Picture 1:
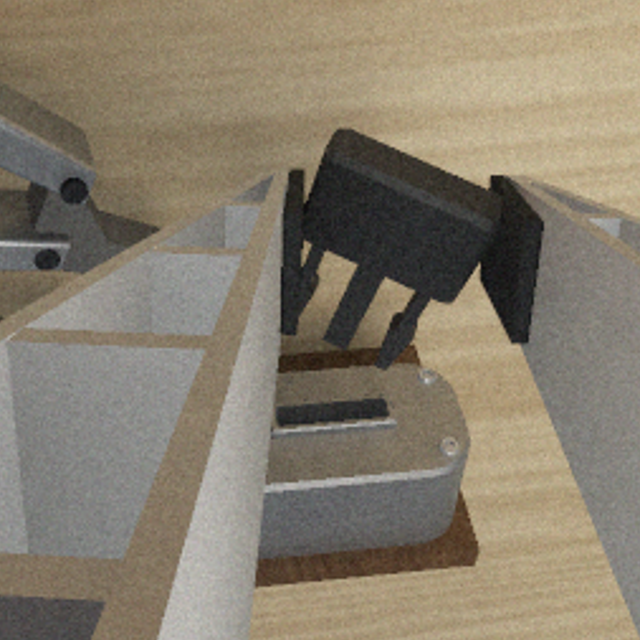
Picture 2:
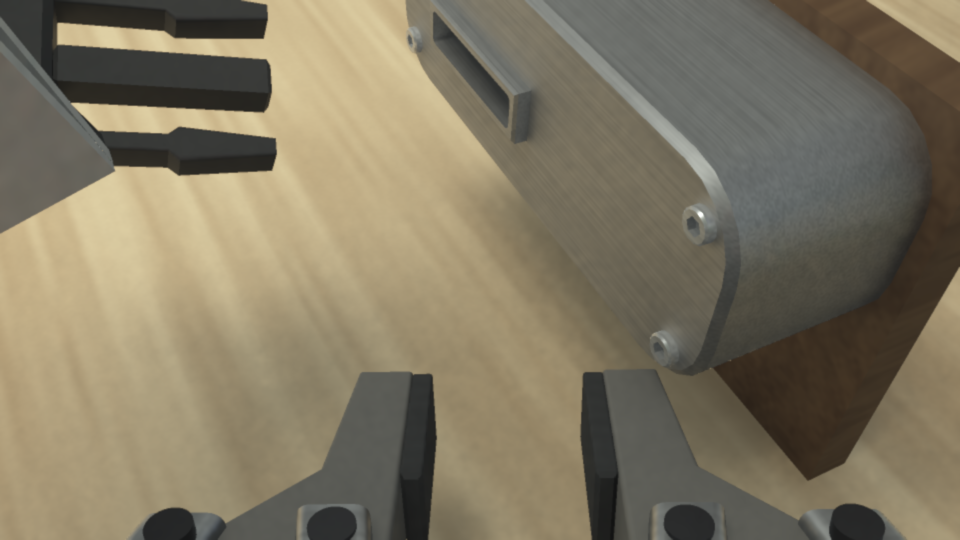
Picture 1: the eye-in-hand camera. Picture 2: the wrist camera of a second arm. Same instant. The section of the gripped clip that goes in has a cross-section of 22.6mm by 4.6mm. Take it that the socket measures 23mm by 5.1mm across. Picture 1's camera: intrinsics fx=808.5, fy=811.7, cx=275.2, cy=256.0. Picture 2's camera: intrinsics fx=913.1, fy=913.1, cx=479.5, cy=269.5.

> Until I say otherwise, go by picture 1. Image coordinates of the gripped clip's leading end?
(337, 337)
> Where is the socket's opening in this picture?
(331, 411)
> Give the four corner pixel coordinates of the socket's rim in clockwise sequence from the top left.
(274, 406), (384, 397), (390, 417), (277, 426)
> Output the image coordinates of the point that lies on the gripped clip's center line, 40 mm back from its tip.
(413, 185)
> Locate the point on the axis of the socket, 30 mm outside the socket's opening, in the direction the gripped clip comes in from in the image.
(338, 305)
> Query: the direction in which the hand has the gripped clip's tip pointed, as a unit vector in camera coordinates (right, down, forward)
[-0.21, 0.60, 0.77]
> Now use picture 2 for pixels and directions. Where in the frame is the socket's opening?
(468, 67)
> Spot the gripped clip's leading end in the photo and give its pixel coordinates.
(269, 86)
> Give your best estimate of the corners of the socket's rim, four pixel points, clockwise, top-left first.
(432, 9), (510, 97), (507, 131), (432, 41)
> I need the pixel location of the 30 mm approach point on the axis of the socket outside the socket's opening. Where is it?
(247, 121)
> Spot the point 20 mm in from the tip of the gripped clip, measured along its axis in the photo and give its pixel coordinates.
(86, 75)
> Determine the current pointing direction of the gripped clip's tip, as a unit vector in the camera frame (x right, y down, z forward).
[0.94, -0.01, 0.35]
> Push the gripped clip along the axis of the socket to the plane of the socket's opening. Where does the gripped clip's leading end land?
(472, 38)
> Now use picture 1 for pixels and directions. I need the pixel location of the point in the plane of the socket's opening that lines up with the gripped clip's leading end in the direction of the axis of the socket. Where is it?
(331, 431)
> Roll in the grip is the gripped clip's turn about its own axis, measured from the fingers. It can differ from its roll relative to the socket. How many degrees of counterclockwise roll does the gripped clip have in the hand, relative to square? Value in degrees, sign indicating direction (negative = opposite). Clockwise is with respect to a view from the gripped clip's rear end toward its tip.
-19
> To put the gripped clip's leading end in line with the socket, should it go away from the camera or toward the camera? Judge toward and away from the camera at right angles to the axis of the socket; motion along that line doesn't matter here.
Away
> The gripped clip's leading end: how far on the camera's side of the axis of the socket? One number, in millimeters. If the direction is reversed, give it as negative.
4.9
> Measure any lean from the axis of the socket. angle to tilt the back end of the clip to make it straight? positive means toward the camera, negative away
-10°
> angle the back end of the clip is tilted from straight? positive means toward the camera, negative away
+10°
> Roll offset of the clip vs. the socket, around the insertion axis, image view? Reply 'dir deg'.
cw 27
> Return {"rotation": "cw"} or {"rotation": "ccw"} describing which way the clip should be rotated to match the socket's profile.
{"rotation": "ccw"}
